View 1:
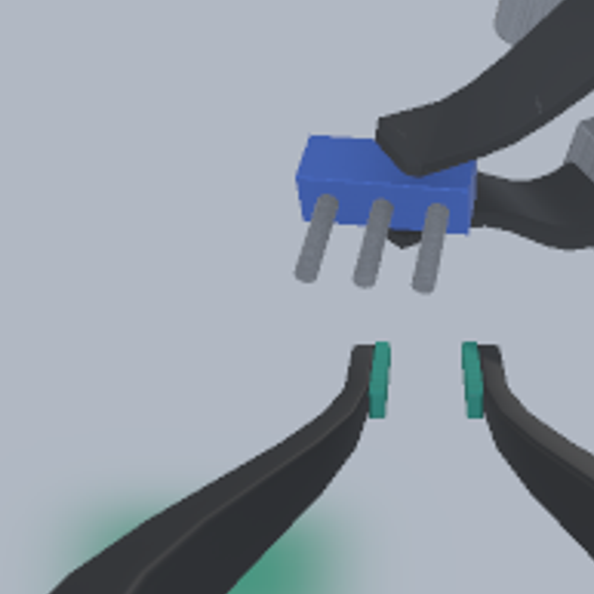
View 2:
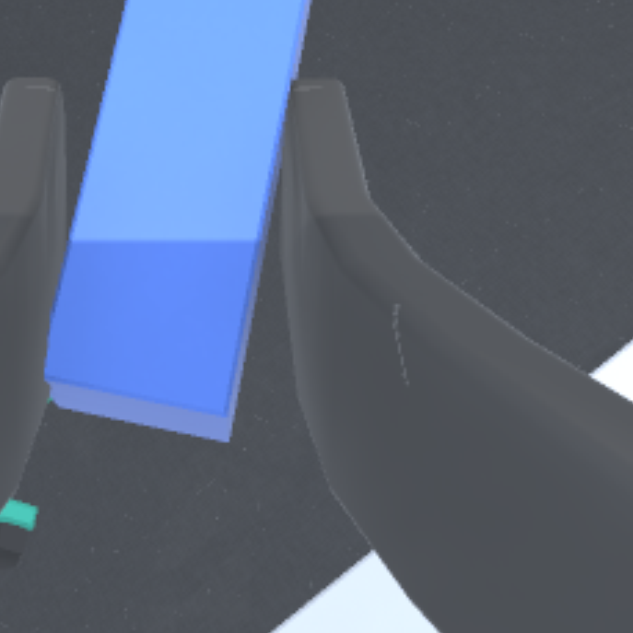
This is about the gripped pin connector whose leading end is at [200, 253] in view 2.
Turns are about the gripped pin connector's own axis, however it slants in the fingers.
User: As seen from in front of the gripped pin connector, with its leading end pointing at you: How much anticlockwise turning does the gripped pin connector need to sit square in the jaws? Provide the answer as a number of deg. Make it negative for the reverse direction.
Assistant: -12
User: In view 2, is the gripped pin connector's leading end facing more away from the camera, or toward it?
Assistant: away
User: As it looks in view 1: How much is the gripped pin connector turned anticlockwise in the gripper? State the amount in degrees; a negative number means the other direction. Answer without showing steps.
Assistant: 12
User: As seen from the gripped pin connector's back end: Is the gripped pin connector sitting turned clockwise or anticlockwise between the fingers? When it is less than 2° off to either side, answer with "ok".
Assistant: clockwise
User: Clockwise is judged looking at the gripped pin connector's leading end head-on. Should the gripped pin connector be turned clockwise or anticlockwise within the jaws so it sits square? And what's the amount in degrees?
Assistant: 12° clockwise
